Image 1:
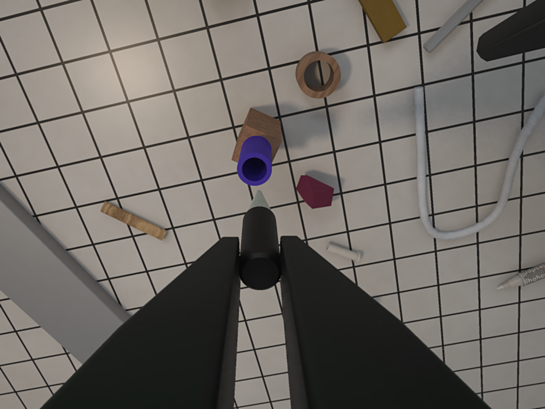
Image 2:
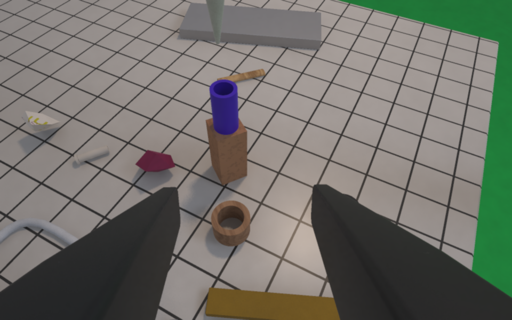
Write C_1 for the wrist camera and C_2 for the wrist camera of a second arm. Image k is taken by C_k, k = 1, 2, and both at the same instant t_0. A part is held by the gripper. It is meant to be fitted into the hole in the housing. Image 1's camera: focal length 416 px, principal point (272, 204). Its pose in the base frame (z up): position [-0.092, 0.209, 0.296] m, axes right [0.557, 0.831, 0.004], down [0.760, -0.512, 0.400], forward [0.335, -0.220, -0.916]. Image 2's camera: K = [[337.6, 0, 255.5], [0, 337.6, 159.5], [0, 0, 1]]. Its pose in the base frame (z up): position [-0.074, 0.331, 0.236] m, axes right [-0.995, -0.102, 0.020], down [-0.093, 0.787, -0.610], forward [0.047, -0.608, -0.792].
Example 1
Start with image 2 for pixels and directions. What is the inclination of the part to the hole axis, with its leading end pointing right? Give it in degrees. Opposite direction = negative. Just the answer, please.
-1
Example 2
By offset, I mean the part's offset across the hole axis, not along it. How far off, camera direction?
3 mm too close to the camera.
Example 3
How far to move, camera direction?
3 mm away from the camera.
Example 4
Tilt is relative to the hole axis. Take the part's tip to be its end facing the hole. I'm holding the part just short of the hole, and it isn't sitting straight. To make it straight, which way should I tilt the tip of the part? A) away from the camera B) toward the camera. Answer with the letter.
B
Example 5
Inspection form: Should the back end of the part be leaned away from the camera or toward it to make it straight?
The back end should be leaned 4° away from the camera.
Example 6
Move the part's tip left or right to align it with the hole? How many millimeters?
1 mm right
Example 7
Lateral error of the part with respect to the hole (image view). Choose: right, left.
Left
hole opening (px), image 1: (254, 169)
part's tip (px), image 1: (259, 192)
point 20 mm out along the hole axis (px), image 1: (252, 183)
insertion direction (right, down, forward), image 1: [0.00, -0.40, 0.92]
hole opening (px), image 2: (223, 88)
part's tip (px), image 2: (217, 42)
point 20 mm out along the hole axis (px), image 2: (221, 62)
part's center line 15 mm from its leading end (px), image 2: (216, 18)
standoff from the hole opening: 36 mm
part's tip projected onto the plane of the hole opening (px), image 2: (221, 92)
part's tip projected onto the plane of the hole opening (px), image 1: (260, 166)
